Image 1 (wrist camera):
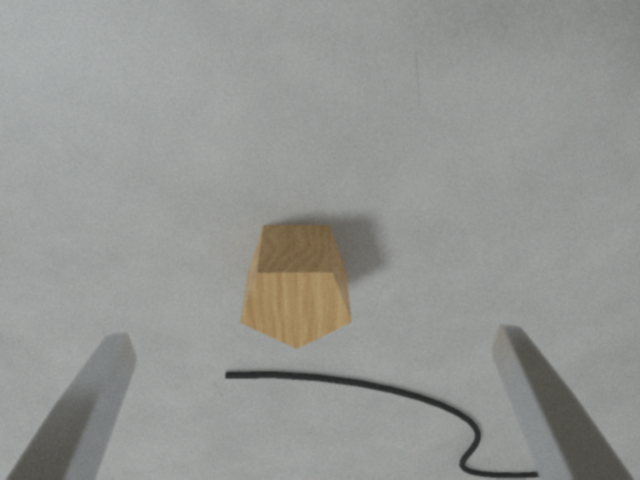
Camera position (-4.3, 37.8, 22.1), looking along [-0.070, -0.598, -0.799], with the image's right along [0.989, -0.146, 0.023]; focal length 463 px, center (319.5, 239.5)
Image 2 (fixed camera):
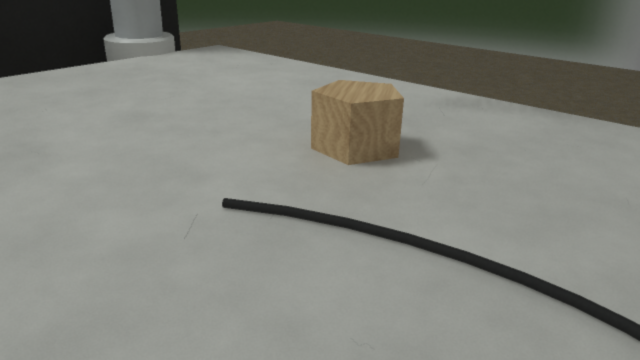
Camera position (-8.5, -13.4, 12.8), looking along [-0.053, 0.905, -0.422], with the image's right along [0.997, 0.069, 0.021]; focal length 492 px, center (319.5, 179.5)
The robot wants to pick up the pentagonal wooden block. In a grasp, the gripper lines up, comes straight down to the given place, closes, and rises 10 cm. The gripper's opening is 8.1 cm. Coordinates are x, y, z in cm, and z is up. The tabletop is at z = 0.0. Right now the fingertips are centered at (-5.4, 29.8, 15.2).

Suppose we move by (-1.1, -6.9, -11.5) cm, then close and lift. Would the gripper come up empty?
Yes
